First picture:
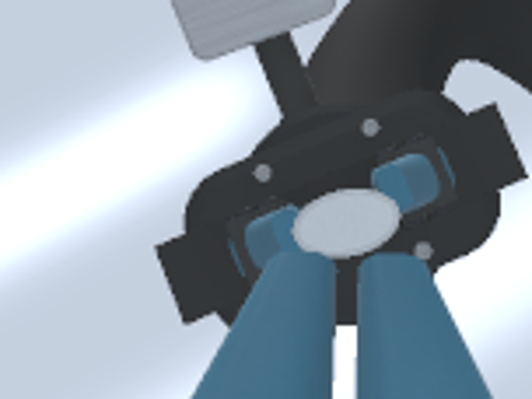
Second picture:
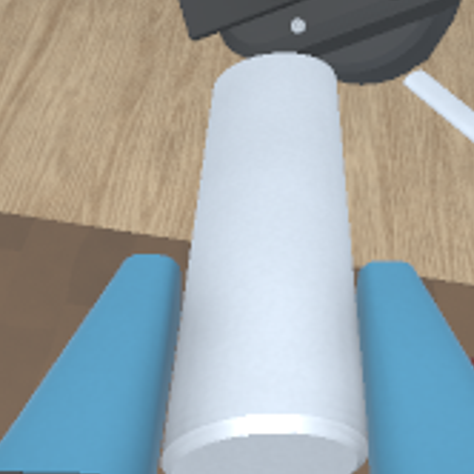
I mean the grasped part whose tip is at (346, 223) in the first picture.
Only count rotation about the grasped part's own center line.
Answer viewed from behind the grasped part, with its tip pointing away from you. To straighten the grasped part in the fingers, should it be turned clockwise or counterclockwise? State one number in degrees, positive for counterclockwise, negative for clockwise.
-11
